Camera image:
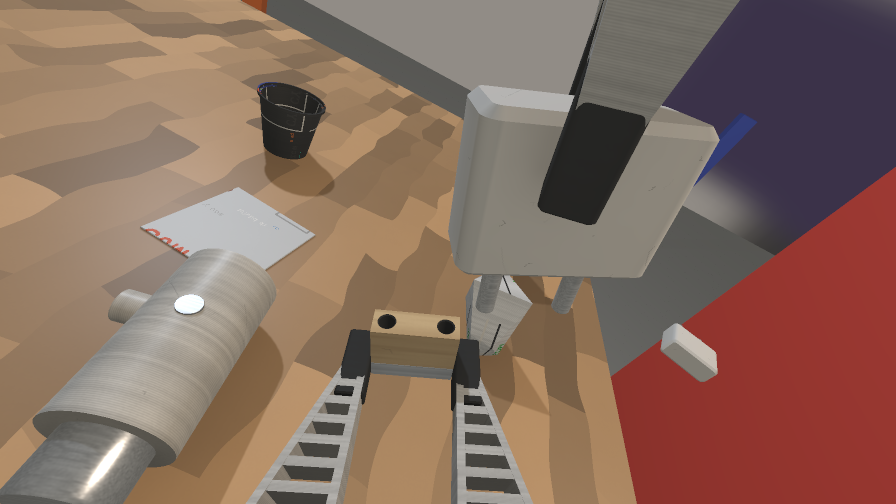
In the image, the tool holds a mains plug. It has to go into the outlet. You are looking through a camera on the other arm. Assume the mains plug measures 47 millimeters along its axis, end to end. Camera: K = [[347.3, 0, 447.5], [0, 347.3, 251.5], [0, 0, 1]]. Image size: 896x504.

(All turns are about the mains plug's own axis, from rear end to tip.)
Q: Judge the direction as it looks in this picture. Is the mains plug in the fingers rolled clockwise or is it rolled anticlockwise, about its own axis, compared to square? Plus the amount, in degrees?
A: Anticlockwise, 24°

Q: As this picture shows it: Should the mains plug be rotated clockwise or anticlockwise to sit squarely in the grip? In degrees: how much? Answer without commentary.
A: Clockwise, 24°

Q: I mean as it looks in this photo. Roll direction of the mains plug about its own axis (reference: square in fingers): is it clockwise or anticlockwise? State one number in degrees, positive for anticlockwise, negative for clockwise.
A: 24

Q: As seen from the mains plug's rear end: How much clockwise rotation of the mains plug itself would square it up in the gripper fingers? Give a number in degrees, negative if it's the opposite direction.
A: 24

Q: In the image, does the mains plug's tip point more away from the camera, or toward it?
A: Away
